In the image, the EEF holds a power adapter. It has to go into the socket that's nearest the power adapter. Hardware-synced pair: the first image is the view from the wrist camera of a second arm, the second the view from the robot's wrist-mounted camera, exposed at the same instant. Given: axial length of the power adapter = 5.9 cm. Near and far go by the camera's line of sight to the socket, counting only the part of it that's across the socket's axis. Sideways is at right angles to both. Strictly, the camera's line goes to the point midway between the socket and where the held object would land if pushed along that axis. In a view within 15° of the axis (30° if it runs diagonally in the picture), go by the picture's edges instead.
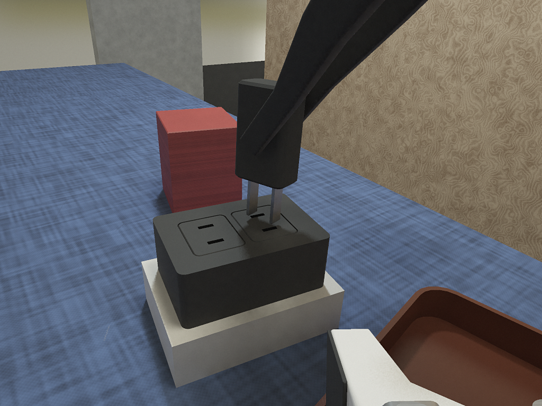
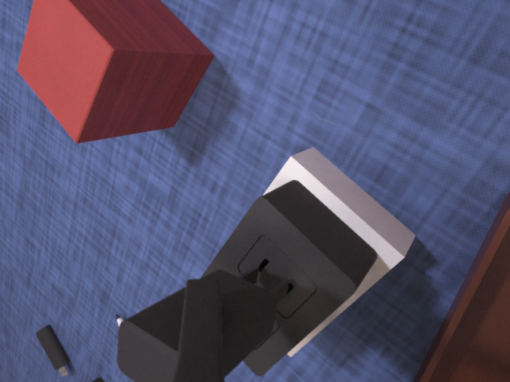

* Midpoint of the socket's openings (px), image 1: (263, 222)
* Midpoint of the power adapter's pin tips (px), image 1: (263, 217)
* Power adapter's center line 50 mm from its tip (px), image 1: (270, 105)
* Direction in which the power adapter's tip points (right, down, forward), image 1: [-0.07, 0.92, 0.40]
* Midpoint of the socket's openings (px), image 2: (275, 277)
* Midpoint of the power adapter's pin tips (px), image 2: (271, 280)
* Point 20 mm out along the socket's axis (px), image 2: (245, 304)
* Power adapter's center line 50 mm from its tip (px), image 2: (175, 349)
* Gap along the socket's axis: 2 mm
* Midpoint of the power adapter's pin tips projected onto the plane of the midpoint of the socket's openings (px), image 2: (274, 277)
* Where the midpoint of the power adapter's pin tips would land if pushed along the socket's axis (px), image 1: (262, 221)
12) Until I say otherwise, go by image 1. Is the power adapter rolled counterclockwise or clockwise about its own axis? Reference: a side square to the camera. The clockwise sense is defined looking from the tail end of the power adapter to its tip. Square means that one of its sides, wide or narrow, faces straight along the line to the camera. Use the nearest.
Clockwise
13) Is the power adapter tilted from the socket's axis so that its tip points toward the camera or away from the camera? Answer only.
Toward
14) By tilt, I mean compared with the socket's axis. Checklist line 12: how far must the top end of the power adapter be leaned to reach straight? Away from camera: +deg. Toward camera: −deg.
-5°
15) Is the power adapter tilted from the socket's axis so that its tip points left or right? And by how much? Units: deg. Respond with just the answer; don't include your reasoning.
Left, 2°
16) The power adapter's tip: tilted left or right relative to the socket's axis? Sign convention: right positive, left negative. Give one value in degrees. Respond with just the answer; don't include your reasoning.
-2
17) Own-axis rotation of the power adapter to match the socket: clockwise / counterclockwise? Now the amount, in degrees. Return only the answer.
Clockwise, 29°
